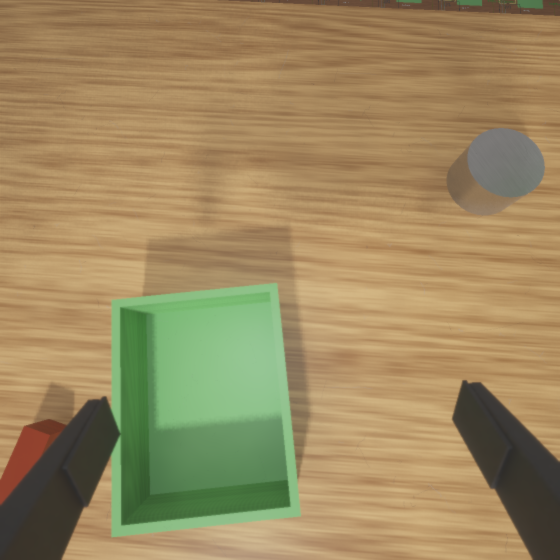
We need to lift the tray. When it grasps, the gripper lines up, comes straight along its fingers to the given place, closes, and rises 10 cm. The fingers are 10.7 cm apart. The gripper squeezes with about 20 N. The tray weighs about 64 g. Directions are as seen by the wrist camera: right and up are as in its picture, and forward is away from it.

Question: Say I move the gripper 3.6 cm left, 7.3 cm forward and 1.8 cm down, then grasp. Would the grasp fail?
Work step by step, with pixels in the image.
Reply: Open fingertips: (112, 394) and (316, 385)
Their height above the table: 1.3 cm
Way in: clear.
The fingers overlap it by 3.7 cm from their tips.
Width at the pads: 8.2 cm
Once gripped, the pads press on it head-on.
Weight: about 64 g
Center of mass: (210, 395)
The pads can hold that.
Answer: No.
